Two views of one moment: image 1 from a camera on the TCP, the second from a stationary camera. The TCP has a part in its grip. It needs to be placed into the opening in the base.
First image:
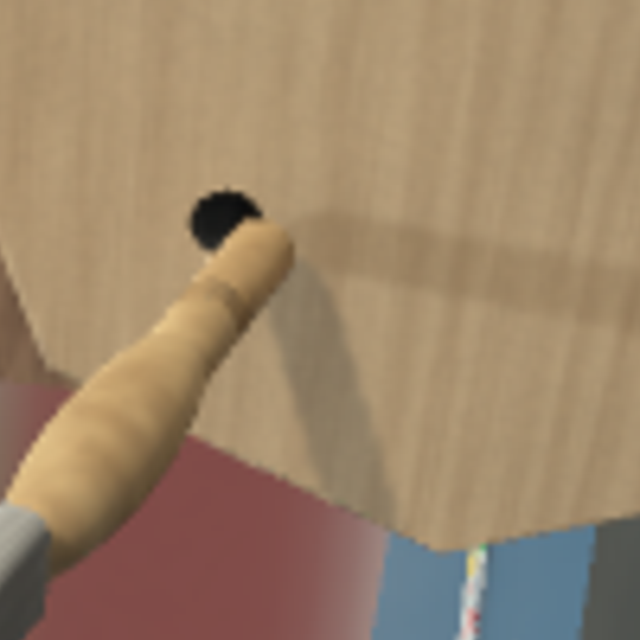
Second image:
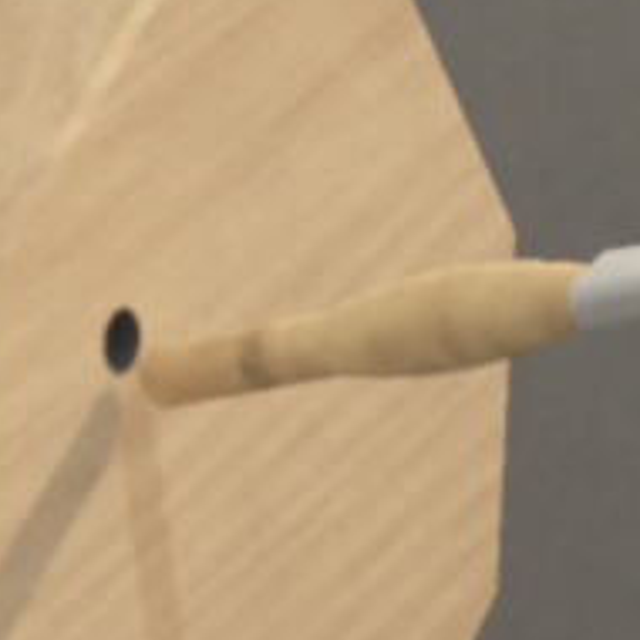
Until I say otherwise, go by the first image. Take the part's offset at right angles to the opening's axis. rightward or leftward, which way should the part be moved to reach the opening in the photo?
leftward
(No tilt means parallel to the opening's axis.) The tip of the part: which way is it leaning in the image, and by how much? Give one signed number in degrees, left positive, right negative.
-17°
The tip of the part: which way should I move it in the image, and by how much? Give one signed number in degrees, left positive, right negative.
17°
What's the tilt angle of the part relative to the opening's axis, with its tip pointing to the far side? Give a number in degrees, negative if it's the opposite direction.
0
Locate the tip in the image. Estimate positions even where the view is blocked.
(265, 247)
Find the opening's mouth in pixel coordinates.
(226, 223)
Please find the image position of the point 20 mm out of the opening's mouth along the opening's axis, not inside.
(199, 415)
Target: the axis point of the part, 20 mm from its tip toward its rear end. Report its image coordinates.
(129, 420)
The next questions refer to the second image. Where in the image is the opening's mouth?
(122, 341)
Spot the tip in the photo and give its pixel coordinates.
(156, 378)
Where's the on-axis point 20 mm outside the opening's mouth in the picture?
(404, 376)
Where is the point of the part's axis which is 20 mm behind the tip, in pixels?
(414, 328)
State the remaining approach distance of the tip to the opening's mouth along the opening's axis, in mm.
2.1 mm
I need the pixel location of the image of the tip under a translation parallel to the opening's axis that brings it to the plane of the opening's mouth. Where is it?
(128, 375)
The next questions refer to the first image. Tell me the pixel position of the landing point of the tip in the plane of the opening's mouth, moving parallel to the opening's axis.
(267, 229)
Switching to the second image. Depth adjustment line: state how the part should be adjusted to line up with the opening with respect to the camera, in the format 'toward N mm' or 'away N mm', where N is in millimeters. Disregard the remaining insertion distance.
toward 1.1 mm
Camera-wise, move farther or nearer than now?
Nearer
